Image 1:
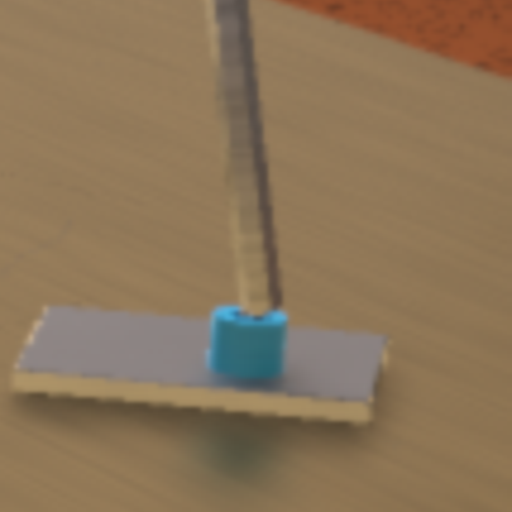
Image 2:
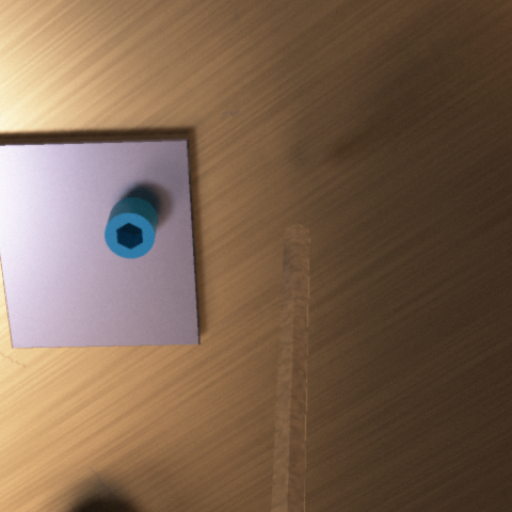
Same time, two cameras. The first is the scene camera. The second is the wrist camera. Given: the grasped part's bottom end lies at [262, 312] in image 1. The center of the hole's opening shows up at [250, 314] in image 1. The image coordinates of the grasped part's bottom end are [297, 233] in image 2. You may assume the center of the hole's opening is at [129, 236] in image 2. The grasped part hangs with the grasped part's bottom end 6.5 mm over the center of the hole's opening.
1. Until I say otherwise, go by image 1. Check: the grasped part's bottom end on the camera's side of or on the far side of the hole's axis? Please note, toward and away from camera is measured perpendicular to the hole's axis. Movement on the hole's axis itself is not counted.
camera's side
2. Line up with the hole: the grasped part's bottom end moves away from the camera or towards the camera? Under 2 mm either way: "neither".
away
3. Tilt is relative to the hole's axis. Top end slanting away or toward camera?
away
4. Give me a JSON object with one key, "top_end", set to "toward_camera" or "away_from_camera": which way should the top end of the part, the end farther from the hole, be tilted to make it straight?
{"top_end": "toward_camera"}
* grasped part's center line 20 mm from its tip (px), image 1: [240, 125]
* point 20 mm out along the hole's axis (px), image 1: [264, 137]
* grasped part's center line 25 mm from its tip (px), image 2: [293, 342]
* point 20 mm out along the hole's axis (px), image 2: [114, 295]
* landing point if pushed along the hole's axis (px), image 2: [296, 215]
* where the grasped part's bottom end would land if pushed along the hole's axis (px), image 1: [257, 371]
